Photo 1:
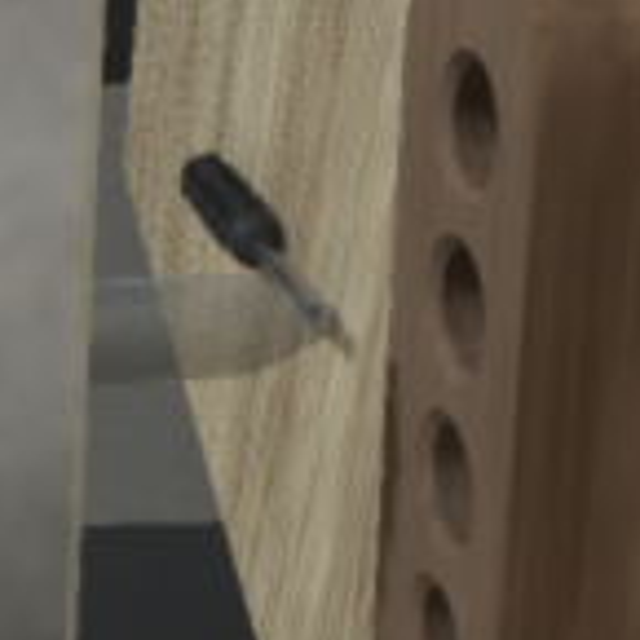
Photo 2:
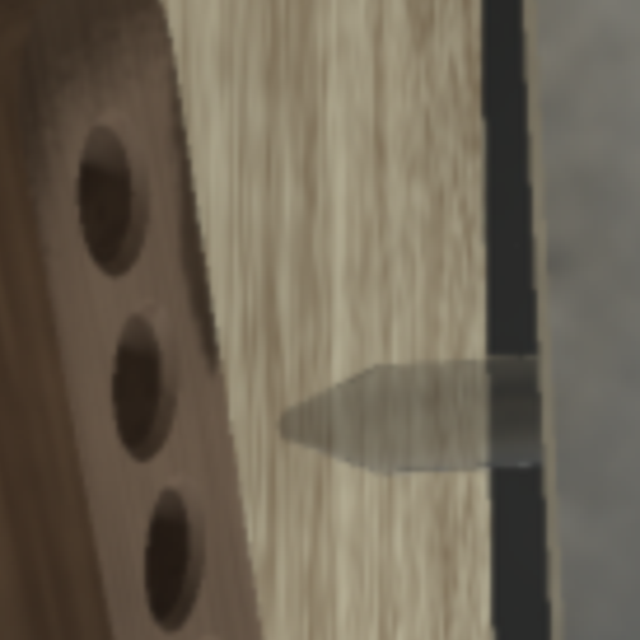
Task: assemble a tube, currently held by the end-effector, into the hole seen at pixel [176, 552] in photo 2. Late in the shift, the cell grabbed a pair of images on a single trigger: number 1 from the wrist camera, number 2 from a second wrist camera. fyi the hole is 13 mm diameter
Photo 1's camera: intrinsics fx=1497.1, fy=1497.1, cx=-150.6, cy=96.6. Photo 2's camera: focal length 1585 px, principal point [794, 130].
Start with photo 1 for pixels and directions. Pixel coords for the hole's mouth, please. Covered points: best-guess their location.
[454, 308]

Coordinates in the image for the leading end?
[337, 318]

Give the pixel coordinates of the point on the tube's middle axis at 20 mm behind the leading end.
[159, 328]

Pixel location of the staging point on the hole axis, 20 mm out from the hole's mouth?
[258, 313]

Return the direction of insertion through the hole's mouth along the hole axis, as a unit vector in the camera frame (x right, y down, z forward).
[1.00, -0.02, -0.01]

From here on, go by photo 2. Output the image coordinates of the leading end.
[283, 425]

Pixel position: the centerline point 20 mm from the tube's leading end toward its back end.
[468, 414]

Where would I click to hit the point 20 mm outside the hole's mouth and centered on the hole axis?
[376, 548]

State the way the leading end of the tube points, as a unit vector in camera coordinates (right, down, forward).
[-1.00, 0.06, 0.01]

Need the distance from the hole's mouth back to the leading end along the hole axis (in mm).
7.1 mm

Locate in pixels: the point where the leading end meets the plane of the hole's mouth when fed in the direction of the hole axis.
[217, 426]

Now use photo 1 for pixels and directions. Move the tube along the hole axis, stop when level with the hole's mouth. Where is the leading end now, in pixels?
[400, 317]

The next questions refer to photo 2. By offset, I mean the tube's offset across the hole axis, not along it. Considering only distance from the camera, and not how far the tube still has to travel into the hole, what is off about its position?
It is too far from the camera

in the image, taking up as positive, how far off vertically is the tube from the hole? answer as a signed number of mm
+12.7 mm

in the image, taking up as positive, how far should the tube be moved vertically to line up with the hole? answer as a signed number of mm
-12.7 mm

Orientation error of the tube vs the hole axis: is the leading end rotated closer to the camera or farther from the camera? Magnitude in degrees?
farther, 1°

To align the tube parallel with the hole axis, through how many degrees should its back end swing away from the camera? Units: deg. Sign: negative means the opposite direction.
1
